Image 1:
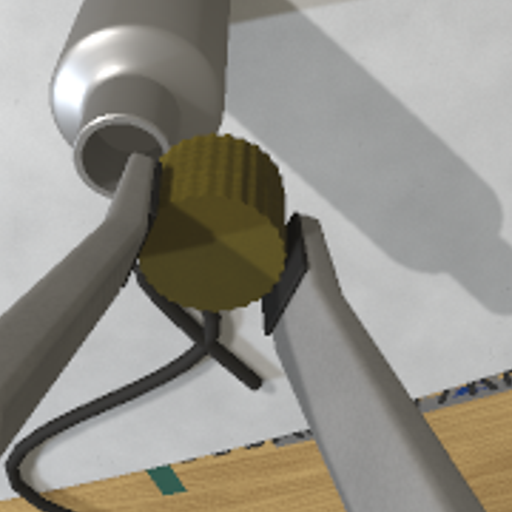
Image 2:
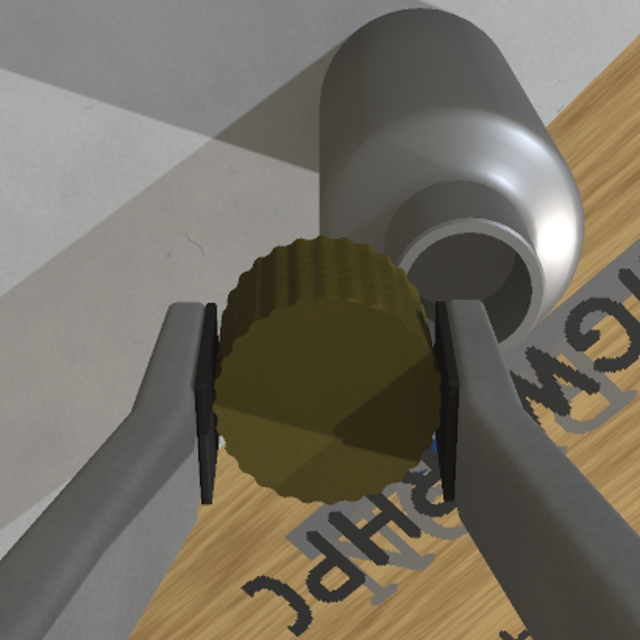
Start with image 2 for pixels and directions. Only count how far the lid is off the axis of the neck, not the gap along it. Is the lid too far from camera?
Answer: Yes
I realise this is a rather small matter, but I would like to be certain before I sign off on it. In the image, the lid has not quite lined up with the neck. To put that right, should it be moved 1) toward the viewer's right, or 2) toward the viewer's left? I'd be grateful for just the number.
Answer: 1
